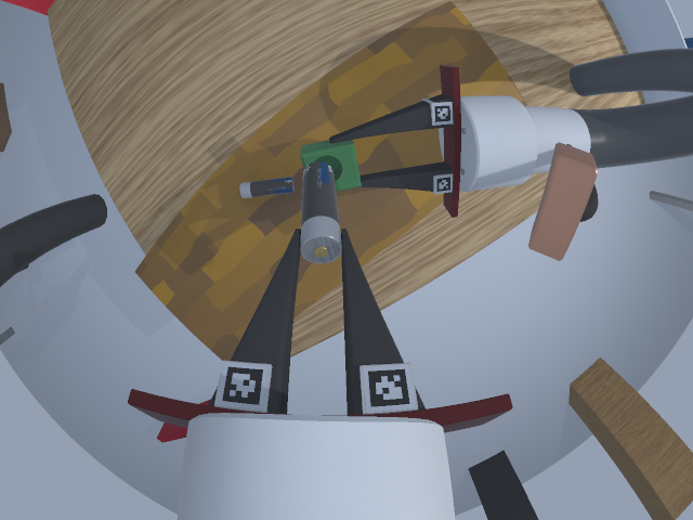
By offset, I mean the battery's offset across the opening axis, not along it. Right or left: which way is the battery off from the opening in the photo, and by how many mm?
Left, 6.3 mm
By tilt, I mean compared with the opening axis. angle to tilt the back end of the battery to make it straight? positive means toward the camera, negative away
+8°
